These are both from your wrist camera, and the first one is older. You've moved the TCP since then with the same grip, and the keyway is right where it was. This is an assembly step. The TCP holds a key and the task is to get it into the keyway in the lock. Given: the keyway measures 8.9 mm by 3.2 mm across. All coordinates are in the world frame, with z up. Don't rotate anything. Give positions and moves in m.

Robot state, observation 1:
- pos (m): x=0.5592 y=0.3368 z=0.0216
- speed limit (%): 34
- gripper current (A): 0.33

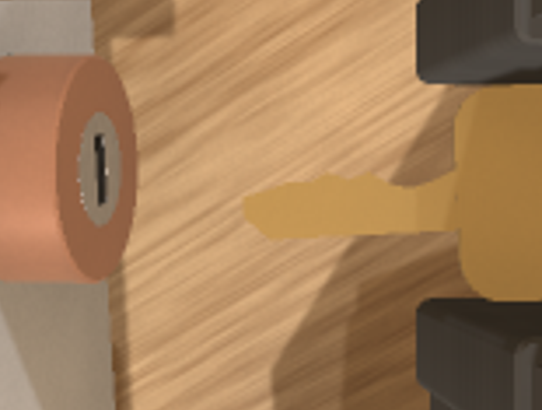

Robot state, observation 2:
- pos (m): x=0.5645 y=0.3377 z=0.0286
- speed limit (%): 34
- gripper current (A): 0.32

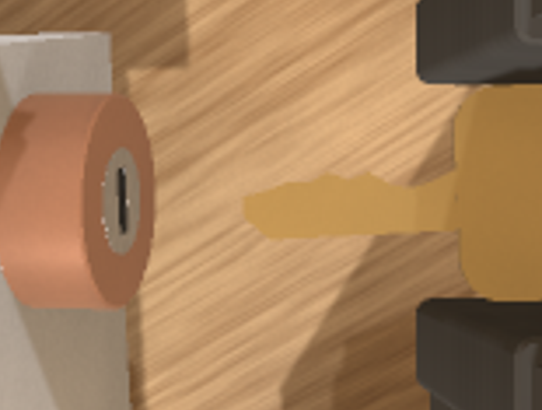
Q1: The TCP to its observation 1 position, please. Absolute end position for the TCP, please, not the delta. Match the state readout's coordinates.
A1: x=0.5592 y=0.3368 z=0.0216

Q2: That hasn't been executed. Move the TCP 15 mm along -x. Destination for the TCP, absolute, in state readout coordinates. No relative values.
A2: x=0.5495 y=0.3377 z=0.0286
